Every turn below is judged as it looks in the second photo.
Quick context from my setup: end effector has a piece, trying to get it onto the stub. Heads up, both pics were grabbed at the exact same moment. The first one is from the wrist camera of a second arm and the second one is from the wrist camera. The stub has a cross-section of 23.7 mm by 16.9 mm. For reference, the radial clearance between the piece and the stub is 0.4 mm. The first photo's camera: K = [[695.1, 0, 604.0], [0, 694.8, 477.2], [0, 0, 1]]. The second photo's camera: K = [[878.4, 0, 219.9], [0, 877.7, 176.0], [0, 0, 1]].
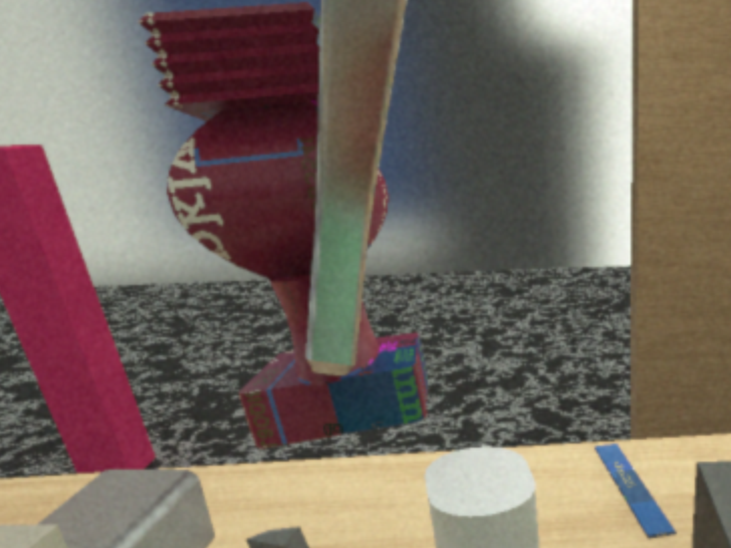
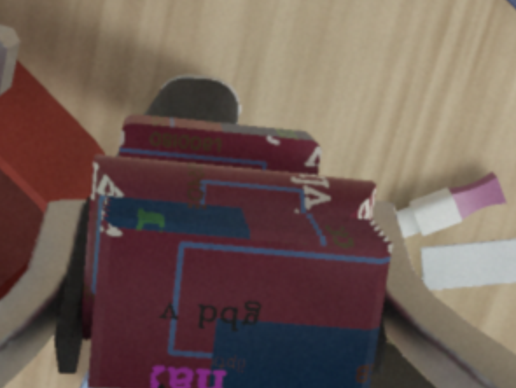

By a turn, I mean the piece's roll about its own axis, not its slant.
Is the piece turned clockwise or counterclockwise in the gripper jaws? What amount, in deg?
clockwise, 6°
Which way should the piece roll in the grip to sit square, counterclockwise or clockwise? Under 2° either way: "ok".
counterclockwise
